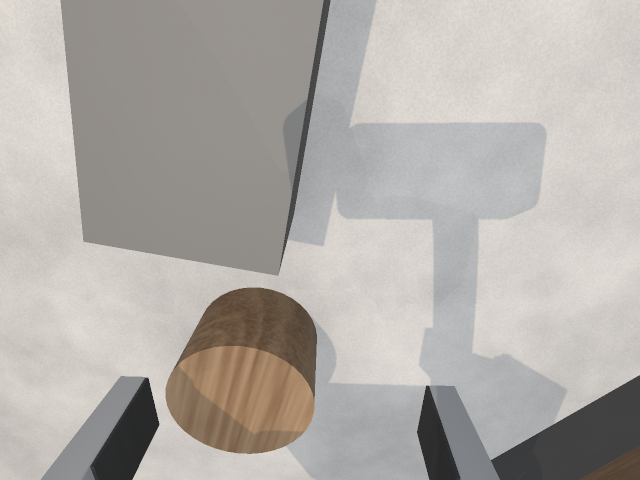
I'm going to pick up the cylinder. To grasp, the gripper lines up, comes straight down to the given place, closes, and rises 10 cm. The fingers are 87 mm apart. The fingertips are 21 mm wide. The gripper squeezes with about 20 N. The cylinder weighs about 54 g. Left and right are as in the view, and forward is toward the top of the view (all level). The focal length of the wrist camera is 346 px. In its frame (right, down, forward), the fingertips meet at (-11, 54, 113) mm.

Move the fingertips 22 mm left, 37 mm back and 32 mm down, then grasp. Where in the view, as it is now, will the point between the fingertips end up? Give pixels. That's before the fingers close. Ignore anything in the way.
(250, 403)

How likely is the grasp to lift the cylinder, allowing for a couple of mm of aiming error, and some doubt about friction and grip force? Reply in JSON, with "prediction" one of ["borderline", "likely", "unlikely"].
{"prediction": "borderline"}
